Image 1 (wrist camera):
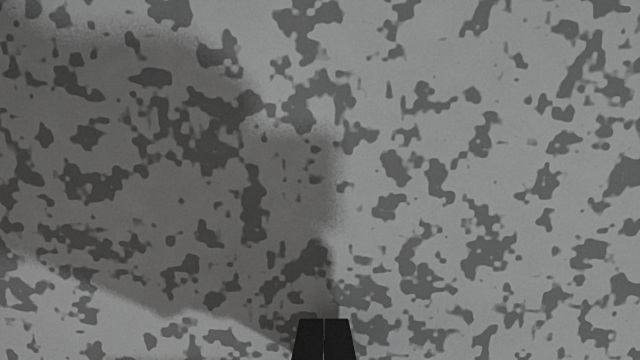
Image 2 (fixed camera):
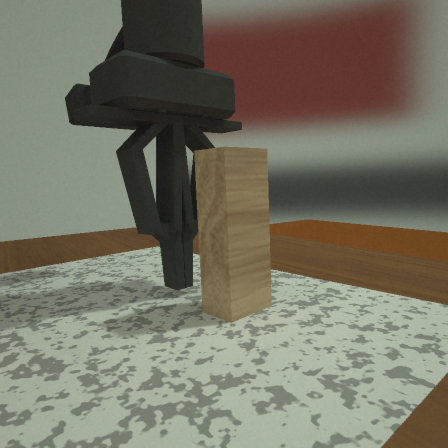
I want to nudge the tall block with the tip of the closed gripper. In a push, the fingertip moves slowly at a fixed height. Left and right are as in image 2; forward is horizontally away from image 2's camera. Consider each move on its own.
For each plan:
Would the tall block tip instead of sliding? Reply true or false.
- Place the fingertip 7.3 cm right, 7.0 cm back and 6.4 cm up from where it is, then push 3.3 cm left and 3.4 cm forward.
true
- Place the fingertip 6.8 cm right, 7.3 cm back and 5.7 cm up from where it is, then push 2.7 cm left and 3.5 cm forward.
true
